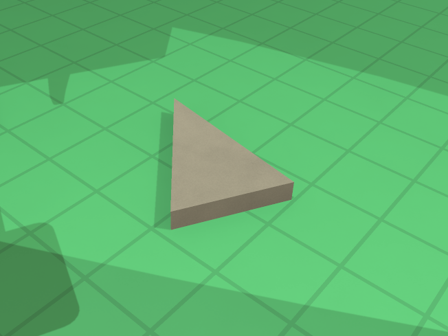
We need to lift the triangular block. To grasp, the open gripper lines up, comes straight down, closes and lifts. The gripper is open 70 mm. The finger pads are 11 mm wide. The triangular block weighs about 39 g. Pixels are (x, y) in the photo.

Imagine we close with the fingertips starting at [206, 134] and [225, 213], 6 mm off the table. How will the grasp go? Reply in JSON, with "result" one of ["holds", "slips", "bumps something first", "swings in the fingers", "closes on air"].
{"result": "bumps something first"}
